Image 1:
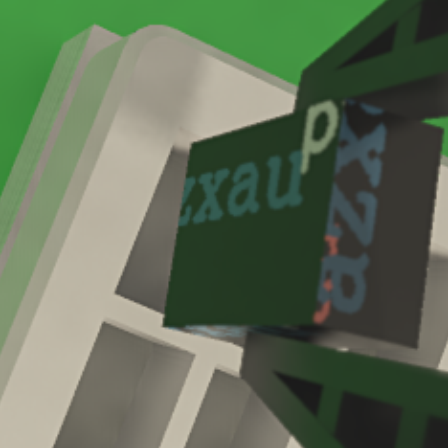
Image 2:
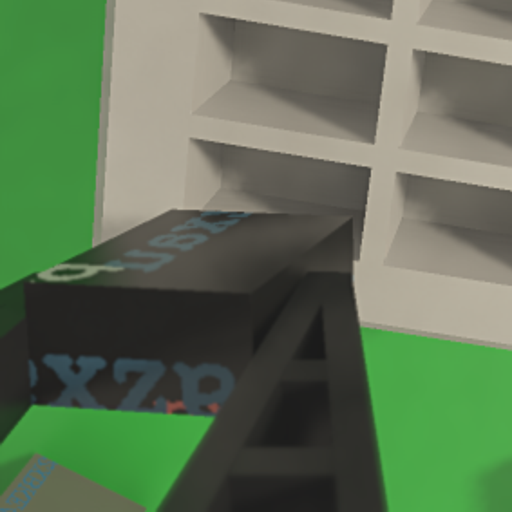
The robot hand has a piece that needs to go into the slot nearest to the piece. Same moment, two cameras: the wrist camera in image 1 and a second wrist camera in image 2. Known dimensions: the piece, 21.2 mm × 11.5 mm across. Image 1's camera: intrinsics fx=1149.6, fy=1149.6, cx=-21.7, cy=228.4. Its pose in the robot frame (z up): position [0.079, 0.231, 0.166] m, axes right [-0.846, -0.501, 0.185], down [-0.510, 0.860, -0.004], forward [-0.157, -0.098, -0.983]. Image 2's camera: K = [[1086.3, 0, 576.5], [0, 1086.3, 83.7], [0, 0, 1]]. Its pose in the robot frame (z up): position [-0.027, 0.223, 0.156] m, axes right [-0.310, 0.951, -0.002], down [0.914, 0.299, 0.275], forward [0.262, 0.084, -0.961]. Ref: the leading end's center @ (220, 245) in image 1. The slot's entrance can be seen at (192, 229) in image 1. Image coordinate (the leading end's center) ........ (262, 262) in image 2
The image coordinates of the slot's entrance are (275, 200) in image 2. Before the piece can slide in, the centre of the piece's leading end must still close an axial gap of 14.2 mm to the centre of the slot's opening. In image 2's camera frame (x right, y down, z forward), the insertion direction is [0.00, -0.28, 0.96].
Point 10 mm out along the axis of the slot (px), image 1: (223, 229)
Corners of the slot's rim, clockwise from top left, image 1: (180, 126), (268, 167), (204, 331), (113, 293)
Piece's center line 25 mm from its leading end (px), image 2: (149, 342)
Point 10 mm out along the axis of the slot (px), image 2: (252, 233)
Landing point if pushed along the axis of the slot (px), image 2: (294, 213)
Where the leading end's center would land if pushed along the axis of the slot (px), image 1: (175, 244)
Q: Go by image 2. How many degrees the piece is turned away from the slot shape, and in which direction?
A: 10° counterclockwise
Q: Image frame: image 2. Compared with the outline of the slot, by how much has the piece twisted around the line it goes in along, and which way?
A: Anticlockwise, 10°.
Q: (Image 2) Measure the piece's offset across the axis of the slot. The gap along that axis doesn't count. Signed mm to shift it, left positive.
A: 2.3 mm
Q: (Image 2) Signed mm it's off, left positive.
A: -2.3 mm
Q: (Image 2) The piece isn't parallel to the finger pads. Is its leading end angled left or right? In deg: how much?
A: Right, 7 degrees
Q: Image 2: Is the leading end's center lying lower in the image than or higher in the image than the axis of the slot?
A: Lower
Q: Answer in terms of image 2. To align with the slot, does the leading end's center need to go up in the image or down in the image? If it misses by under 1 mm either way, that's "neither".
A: Up
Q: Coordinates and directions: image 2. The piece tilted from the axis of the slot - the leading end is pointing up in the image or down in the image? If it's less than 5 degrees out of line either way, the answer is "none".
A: Down
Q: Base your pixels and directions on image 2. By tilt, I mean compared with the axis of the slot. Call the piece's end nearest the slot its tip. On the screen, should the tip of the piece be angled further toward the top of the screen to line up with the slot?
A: Yes
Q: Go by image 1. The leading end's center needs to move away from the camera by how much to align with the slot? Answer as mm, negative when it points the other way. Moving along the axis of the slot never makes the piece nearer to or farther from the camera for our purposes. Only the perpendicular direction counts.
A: 2.2
